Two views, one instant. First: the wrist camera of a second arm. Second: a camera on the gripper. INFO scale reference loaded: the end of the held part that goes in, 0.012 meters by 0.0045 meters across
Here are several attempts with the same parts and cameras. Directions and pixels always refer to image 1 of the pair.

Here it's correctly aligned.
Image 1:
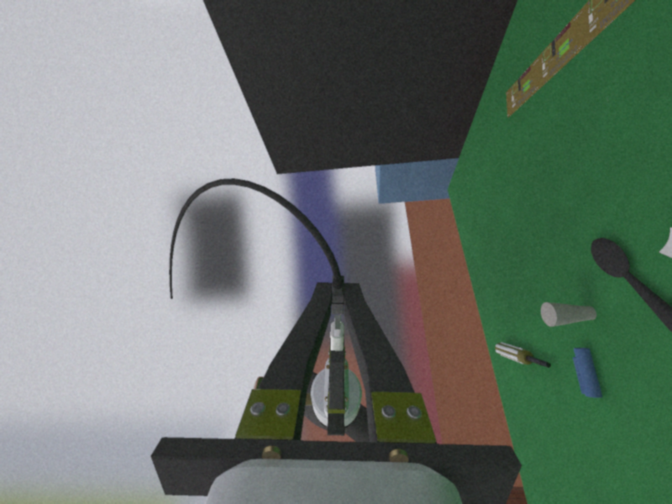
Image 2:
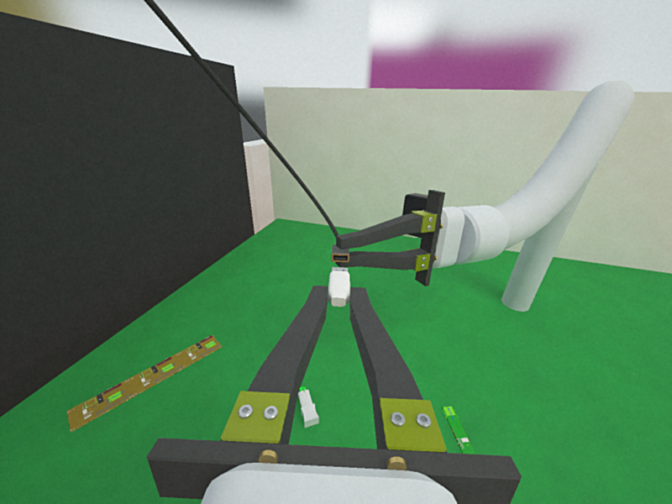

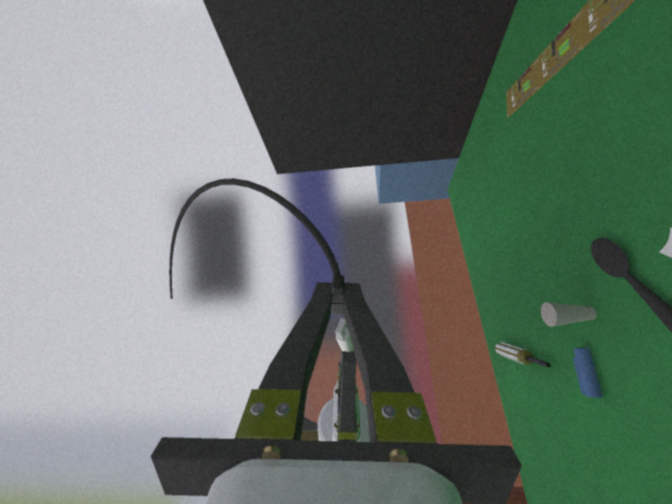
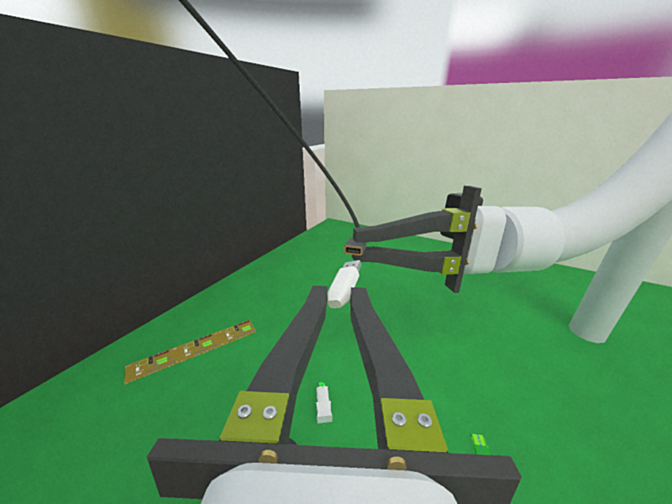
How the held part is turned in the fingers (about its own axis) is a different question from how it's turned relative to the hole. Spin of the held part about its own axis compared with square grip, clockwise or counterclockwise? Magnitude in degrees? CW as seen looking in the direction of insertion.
23° counterclockwise
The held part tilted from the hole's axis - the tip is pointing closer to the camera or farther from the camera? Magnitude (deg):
3° closer
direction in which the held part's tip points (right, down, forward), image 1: [-0.19, -0.63, -0.75]

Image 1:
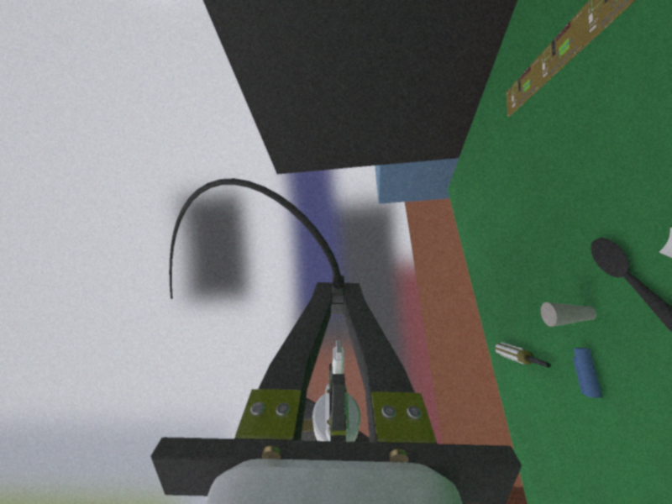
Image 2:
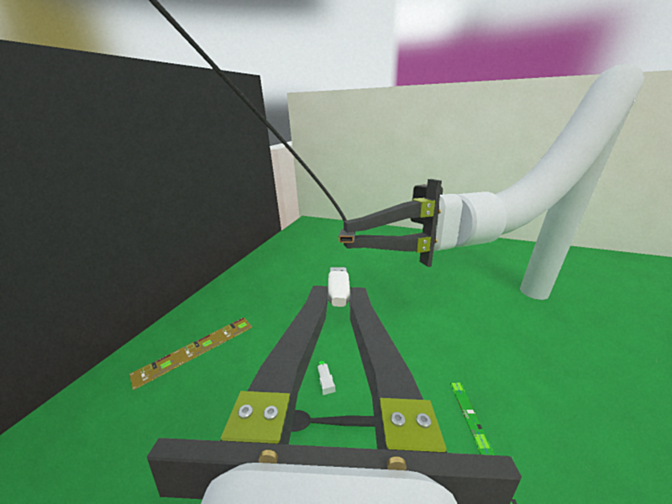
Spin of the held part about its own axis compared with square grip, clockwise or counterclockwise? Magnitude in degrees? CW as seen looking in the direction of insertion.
0°
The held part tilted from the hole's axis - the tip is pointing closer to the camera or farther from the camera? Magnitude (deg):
7° farther
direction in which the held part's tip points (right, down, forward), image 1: [0.01, -0.76, -0.65]

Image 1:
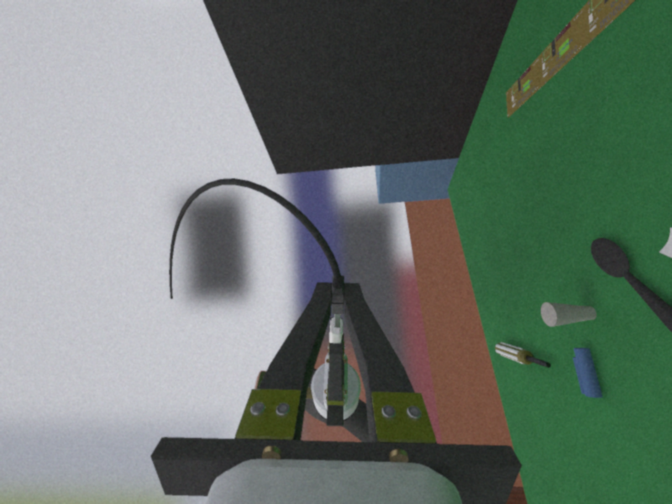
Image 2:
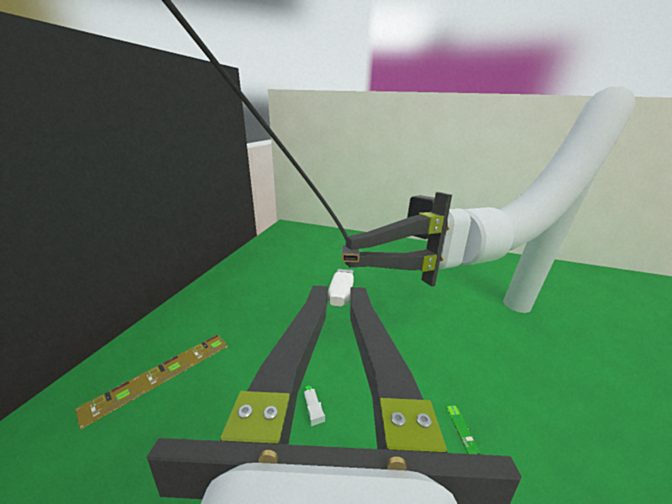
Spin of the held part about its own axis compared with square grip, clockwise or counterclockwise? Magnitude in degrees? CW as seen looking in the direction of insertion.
0°
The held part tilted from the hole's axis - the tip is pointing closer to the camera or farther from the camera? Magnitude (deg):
7° closer
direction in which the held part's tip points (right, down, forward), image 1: [0.04, -0.58, -0.82]
